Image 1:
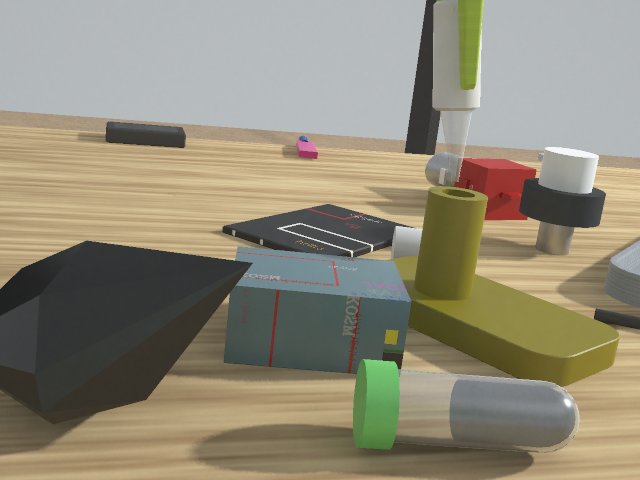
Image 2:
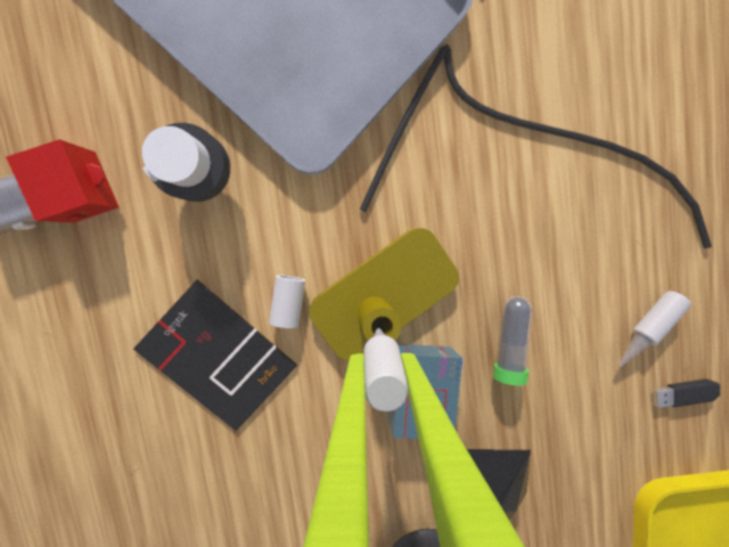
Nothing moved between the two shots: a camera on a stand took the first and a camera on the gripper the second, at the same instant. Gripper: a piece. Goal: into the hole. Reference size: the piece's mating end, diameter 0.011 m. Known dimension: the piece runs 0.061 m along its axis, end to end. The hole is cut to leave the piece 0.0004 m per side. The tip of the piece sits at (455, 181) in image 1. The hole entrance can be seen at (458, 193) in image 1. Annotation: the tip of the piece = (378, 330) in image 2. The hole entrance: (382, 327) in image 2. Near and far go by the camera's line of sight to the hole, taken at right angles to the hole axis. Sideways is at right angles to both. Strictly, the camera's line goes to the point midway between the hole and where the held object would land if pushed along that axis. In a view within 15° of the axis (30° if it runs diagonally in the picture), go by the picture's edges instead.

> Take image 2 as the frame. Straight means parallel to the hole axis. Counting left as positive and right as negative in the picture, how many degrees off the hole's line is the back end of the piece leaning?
7°
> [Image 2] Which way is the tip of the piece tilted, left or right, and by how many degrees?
Right, 7 degrees
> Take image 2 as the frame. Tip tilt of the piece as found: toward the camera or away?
As found, the tip is tilted 4° toward the camera.
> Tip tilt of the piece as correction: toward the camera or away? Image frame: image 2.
As correction, the tip should be tilted 4° away from the camera.
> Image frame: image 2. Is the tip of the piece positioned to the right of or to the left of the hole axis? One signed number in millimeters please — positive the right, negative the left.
-2.6
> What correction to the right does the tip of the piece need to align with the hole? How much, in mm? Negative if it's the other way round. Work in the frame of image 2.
2.6
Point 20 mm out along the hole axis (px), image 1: (467, 136)
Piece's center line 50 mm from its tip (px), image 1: (457, 34)
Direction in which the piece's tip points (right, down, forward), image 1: [0.02, 0.98, 0.21]
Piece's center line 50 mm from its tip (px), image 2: (384, 378)
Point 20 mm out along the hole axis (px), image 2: (387, 337)
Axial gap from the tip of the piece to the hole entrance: 3.5 mm
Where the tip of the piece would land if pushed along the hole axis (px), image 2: (377, 329)
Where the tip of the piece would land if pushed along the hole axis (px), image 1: (453, 191)
